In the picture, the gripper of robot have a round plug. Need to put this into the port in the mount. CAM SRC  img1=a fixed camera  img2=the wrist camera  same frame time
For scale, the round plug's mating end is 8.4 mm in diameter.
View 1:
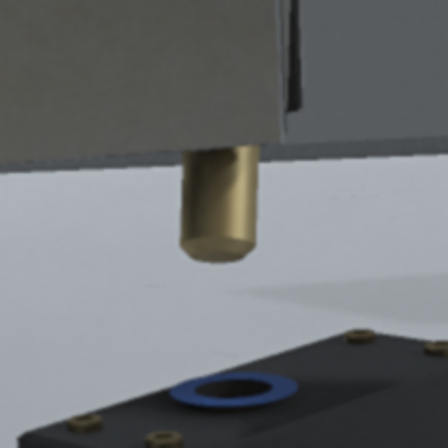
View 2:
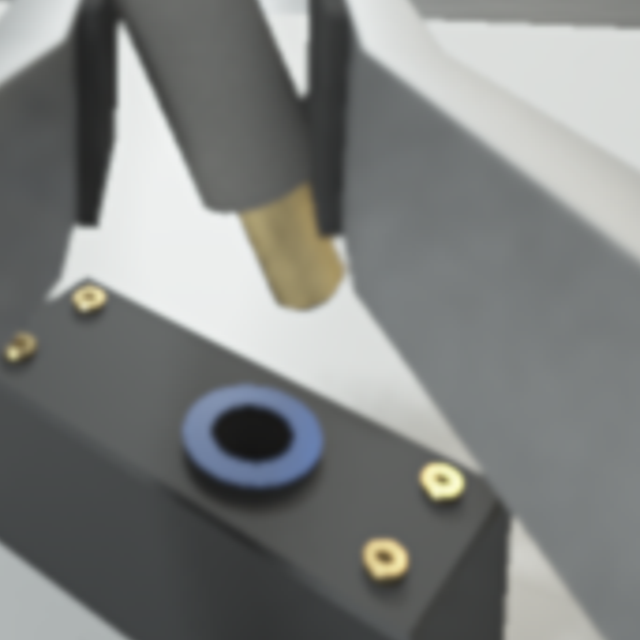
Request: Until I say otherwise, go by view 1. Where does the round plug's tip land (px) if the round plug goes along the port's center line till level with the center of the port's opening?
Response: [221, 402]
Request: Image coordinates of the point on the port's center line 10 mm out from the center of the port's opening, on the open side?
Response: [230, 304]
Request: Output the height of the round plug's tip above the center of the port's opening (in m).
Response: 0.017
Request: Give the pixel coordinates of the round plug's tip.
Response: [217, 257]
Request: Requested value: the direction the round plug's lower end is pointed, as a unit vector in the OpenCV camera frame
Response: [-0.04, 1.00, -0.07]
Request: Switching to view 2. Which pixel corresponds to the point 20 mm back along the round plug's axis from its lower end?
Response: [238, 121]
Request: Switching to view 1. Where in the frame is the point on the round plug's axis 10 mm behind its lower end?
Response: [220, 168]
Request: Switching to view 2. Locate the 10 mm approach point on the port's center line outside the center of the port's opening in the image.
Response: [255, 345]
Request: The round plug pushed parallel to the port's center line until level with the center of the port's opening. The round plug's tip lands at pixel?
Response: [307, 440]
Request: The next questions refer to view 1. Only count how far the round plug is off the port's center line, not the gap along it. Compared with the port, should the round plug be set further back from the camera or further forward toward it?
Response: Further back
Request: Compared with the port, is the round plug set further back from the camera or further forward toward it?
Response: Further forward
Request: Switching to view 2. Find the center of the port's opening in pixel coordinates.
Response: [252, 433]
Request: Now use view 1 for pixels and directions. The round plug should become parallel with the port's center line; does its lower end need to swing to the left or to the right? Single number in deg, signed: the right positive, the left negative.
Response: 4
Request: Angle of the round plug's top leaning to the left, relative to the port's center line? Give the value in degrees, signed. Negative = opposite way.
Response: -4
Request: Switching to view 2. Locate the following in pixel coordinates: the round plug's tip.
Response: [313, 293]
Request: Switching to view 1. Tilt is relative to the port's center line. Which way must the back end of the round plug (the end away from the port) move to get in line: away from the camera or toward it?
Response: Toward it
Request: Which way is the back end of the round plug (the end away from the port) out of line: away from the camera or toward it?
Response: Away from the camera
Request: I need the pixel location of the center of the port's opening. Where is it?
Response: [233, 388]
